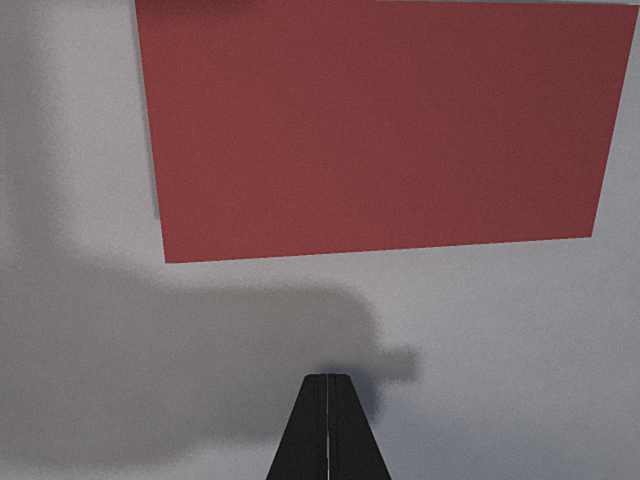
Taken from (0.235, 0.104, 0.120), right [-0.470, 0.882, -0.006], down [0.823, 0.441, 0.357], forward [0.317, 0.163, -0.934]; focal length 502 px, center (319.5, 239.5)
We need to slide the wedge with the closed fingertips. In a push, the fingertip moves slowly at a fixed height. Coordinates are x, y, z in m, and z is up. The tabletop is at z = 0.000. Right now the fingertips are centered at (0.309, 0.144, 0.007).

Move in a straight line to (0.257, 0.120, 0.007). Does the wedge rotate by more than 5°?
No.

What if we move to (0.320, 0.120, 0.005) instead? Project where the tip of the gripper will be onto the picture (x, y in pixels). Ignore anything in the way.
(229, 372)

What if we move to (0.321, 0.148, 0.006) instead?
(318, 416)

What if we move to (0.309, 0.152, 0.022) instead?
(354, 432)

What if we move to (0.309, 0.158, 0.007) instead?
(370, 399)

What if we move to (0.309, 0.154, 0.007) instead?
(357, 394)
